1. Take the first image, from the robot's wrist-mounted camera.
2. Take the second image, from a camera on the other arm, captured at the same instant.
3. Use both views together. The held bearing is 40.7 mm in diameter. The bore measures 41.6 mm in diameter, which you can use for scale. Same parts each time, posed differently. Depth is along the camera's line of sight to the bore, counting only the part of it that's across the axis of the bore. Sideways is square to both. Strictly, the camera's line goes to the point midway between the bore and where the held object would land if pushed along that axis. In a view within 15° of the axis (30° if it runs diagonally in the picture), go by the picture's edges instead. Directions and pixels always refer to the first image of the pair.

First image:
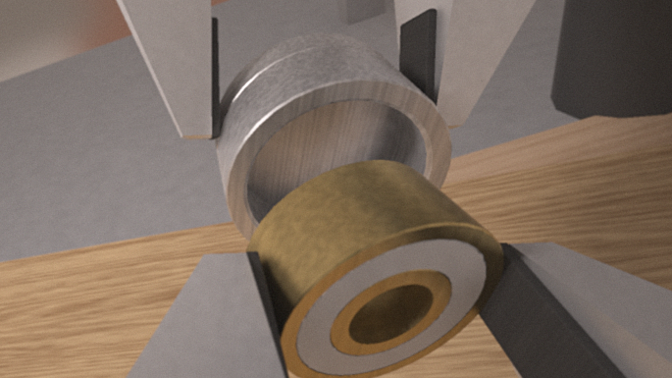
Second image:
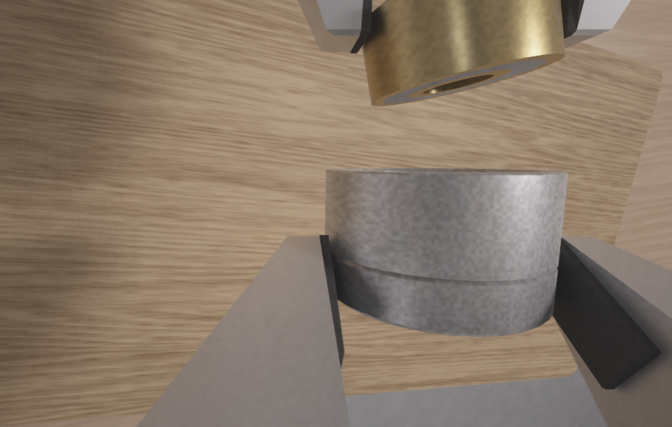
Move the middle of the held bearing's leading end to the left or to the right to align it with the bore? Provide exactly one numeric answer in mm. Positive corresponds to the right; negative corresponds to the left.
5.0
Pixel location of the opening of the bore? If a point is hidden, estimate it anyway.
(335, 184)

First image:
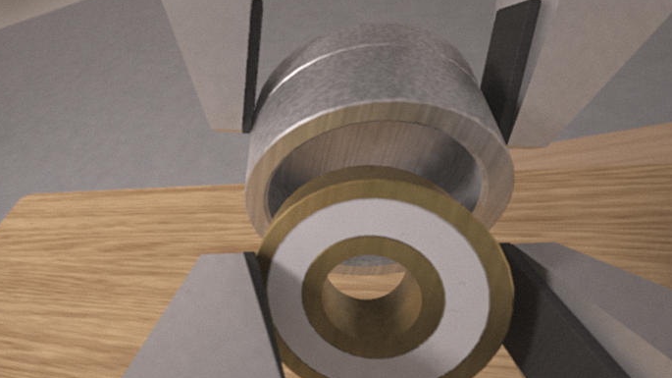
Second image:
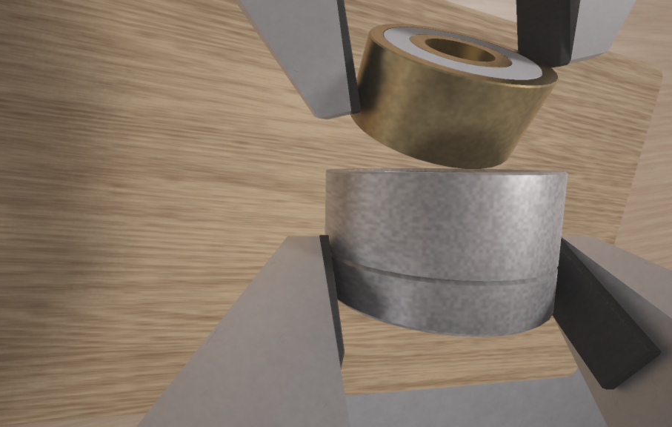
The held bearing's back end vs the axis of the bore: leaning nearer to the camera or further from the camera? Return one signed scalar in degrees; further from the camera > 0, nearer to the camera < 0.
-34
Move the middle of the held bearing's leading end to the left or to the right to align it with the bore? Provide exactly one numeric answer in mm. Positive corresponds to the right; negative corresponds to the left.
1.9
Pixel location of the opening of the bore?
(367, 204)

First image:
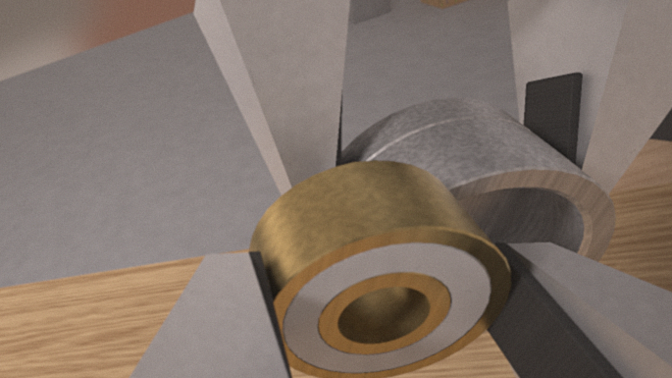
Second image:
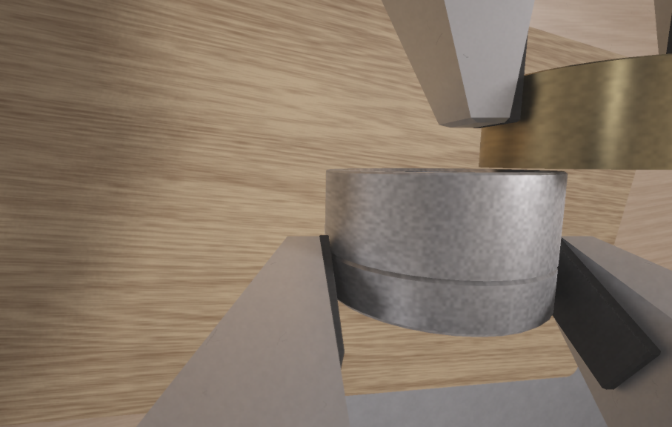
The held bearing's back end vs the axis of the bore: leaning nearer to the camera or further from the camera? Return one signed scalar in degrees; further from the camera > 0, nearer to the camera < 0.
0
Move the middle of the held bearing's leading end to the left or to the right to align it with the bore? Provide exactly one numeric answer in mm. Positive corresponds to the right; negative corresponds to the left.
18.7
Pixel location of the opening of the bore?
(477, 268)

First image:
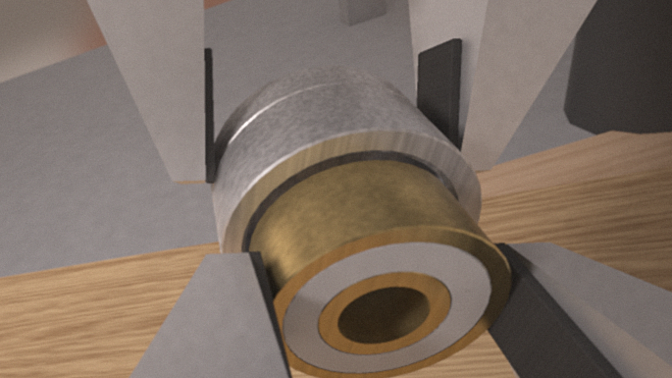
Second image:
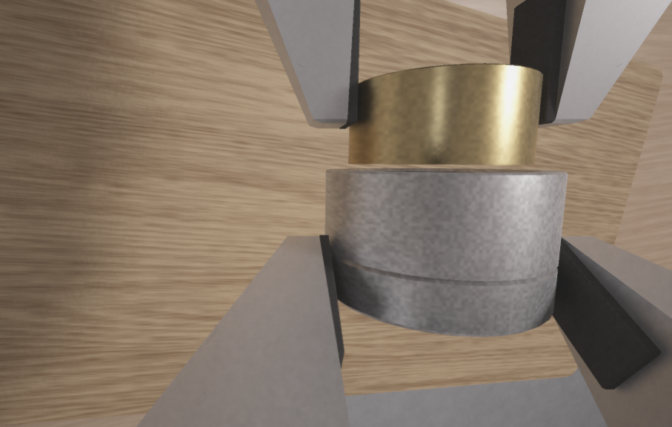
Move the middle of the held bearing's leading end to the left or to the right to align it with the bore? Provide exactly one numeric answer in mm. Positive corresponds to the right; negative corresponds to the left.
-0.1
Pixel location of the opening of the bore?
(347, 241)
